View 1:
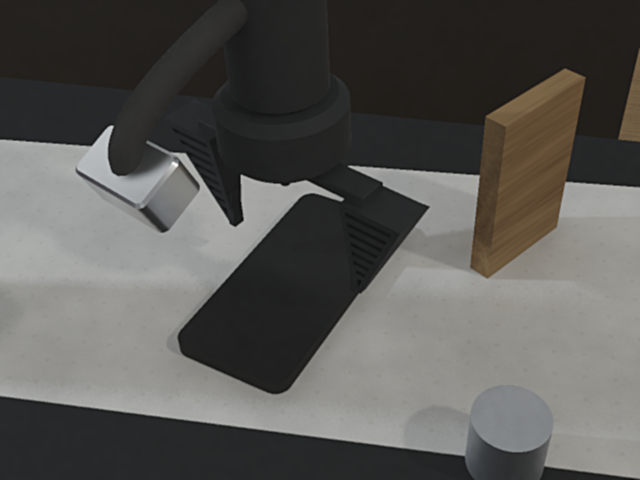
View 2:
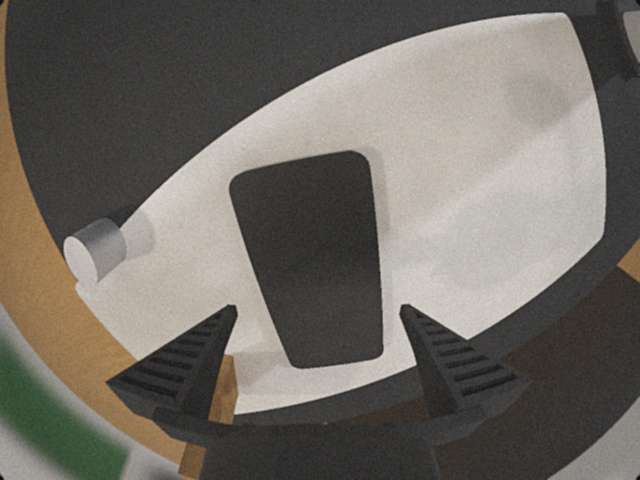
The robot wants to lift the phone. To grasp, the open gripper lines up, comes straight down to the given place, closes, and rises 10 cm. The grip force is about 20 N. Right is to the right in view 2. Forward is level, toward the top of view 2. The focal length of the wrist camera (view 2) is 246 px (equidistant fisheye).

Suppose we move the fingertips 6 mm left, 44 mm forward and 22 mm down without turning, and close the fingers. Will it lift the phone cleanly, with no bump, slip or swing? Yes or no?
Yes
